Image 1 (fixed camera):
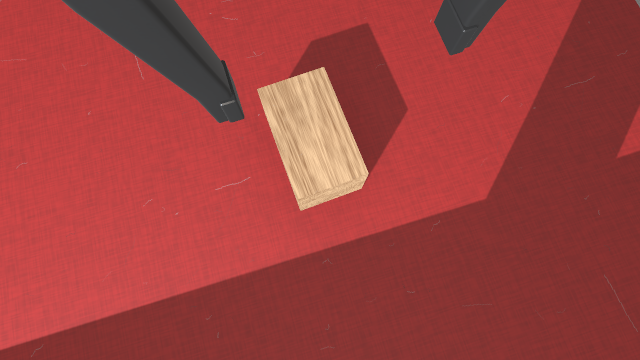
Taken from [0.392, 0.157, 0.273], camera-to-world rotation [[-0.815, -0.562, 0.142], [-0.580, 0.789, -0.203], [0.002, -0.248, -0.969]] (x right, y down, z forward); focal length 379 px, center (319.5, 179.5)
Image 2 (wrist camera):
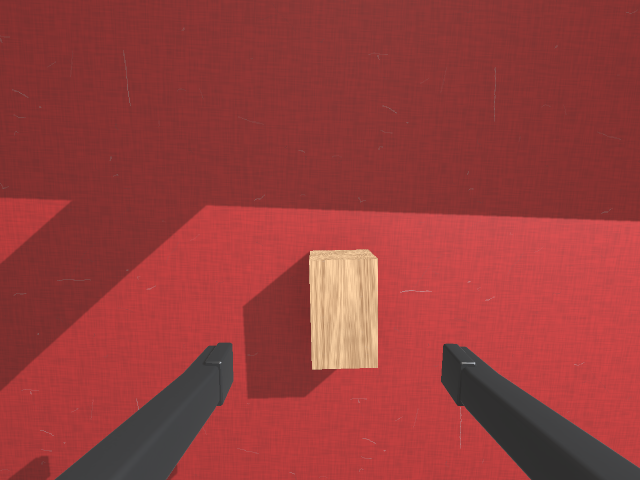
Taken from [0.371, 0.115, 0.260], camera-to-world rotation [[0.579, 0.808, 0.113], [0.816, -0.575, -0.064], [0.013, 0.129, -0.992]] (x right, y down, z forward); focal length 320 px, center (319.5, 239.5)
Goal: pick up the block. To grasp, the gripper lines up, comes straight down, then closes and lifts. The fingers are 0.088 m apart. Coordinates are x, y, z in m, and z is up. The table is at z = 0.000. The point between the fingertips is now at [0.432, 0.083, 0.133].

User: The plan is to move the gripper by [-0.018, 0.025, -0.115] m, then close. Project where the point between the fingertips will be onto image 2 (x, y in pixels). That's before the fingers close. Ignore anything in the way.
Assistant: [340, 249]

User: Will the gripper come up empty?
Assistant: No.

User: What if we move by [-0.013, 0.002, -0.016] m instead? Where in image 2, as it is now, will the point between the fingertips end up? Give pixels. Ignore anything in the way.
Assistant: [323, 321]
